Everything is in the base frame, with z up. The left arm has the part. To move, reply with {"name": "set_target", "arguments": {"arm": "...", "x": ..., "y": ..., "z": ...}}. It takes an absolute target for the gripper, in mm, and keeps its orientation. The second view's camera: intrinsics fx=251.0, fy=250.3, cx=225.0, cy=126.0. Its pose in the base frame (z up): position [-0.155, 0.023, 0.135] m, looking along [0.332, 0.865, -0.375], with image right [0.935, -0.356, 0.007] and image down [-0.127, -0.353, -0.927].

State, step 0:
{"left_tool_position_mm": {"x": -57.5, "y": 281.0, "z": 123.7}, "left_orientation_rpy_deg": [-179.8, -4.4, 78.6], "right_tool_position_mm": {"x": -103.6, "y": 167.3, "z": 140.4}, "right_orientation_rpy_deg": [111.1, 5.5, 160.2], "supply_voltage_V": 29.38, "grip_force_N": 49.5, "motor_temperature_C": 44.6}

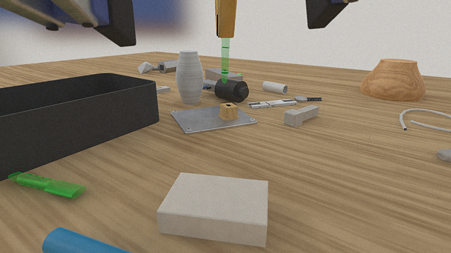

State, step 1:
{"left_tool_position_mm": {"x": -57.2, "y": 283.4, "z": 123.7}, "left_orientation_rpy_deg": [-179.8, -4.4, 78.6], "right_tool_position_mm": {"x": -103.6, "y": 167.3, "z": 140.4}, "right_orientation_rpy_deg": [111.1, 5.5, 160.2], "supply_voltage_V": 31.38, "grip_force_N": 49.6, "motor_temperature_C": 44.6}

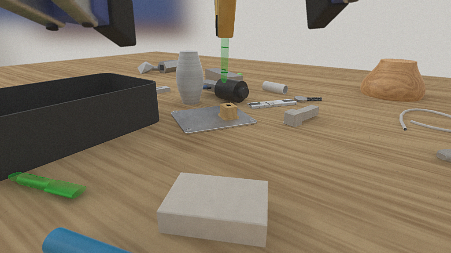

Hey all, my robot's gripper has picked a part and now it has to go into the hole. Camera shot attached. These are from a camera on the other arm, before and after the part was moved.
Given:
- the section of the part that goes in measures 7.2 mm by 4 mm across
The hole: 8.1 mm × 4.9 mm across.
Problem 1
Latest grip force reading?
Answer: 49.6 N
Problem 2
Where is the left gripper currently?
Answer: {"x": -57.2, "y": 283.4, "z": 123.7}
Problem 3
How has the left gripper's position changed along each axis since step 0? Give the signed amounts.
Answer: {"x": 0.3, "y": 2.4, "z": 0.0}
